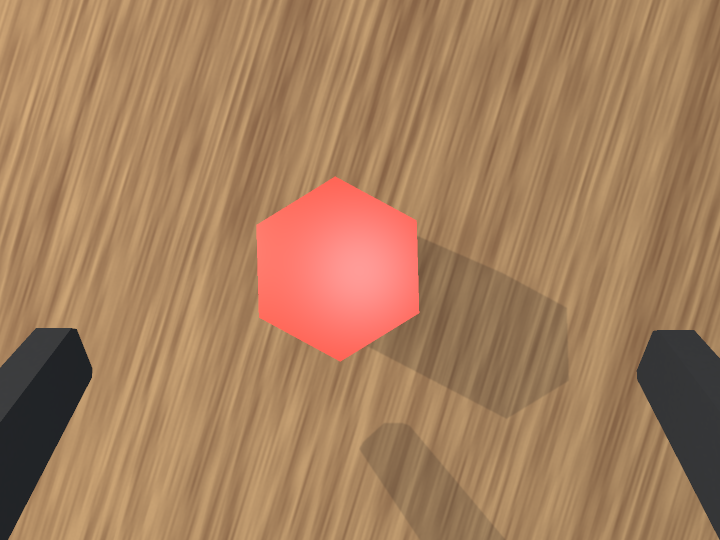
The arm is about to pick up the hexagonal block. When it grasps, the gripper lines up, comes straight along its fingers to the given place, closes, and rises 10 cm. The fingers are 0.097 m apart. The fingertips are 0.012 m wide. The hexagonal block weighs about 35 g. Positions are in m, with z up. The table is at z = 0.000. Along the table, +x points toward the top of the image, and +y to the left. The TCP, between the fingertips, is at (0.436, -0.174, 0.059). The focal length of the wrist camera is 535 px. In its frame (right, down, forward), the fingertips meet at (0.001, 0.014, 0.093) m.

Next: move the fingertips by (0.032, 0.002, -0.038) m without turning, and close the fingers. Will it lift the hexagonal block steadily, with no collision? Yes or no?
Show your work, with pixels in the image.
Open fingertips: (157, 196) and (554, 196)
Their height above the table: 0.021 m
Way in: clear.
The fingers overlap it by 0.032 m from their tips.
Width at the pads: 0.032 m
Once gripped, the pads press on it head-on.
Weight: about 35 g
Center of mass: (342, 269)
The pads can hold that.
Answer: Yes

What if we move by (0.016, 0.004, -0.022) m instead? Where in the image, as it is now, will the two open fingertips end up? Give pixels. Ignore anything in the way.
(117, 260) and (570, 261)

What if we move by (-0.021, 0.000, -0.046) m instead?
(176, 402) and (551, 404)
